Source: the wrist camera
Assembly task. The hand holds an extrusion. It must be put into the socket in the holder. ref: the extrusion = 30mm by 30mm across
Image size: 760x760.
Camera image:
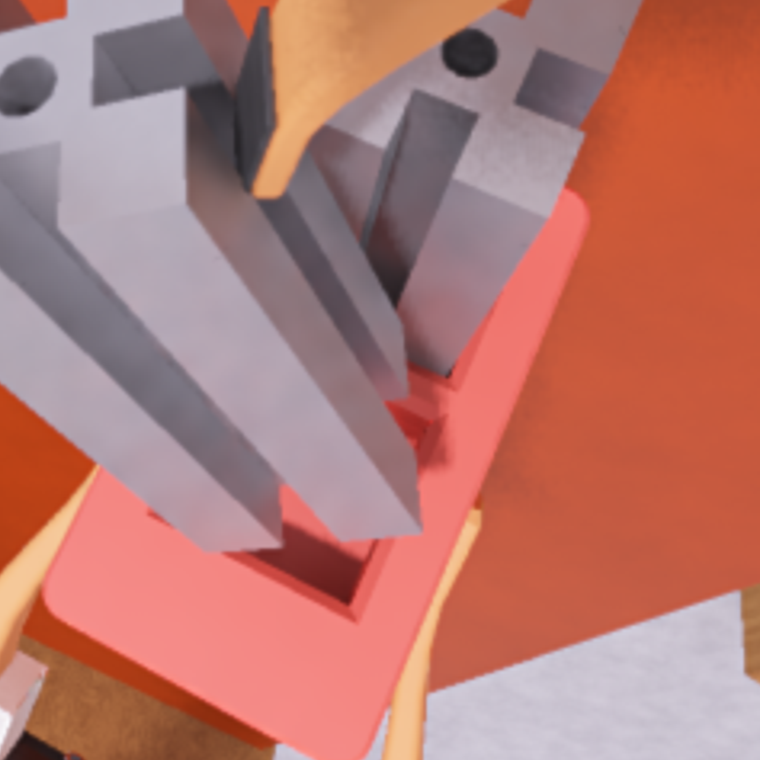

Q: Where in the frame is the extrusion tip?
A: (305, 437)
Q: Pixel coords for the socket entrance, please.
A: (298, 463)
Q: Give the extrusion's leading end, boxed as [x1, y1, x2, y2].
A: [201, 324, 423, 553]
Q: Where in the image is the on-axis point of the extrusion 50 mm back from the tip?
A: (184, 286)
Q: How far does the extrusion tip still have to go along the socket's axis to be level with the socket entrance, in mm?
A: Can't tell exactly from nearly end-on: roughly 3 to 26 mm. A side view would help.
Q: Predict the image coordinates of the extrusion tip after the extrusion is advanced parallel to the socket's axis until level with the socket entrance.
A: (297, 463)
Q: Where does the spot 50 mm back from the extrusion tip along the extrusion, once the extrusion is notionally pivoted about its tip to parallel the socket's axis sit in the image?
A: (330, 350)
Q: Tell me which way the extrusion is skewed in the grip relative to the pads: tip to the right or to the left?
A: right
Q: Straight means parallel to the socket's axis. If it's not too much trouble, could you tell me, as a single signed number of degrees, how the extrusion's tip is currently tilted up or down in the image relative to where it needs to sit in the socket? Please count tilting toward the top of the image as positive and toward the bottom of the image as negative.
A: -9.8°
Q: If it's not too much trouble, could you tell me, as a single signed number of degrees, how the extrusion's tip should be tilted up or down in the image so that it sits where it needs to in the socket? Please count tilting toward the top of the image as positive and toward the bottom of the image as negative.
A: +9.8°
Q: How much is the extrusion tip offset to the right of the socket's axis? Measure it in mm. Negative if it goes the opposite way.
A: 0
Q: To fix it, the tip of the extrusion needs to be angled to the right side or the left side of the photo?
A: It needs to be angled to the left side.
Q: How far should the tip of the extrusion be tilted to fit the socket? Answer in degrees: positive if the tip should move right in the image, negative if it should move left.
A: -17.9°
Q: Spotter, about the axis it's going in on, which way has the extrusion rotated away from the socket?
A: Counterclockwise
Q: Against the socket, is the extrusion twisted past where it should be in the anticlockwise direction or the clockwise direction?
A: anticlockwise
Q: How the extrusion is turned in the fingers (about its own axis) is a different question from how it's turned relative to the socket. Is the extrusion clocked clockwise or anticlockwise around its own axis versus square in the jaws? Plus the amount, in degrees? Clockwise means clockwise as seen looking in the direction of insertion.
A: clockwise, 3.0°
